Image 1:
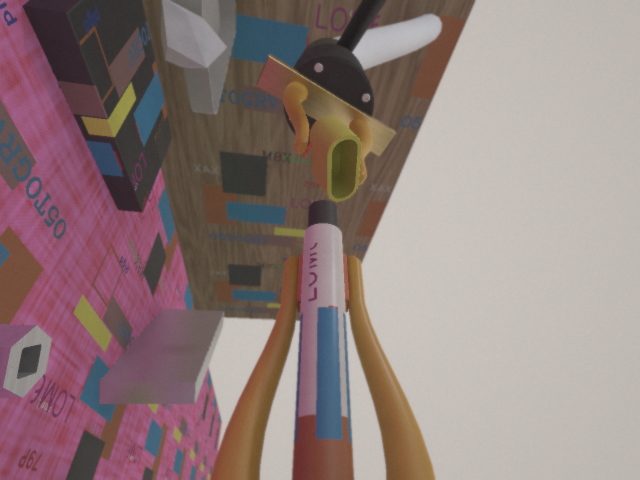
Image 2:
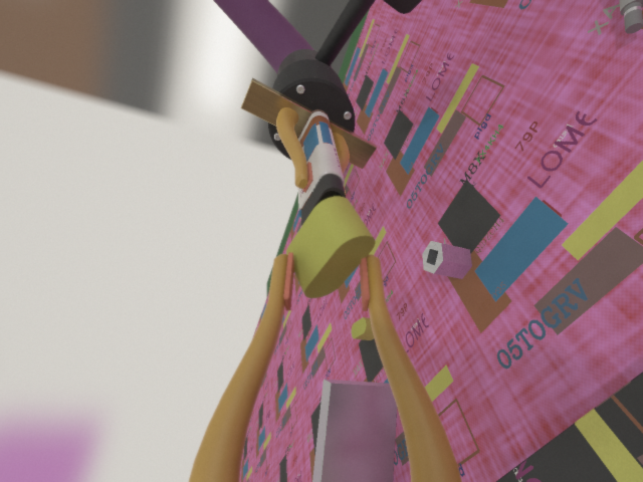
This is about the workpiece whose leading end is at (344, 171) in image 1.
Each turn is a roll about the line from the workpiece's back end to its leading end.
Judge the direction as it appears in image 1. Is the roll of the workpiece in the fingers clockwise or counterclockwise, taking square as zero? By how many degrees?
Counterclockwise, 33°
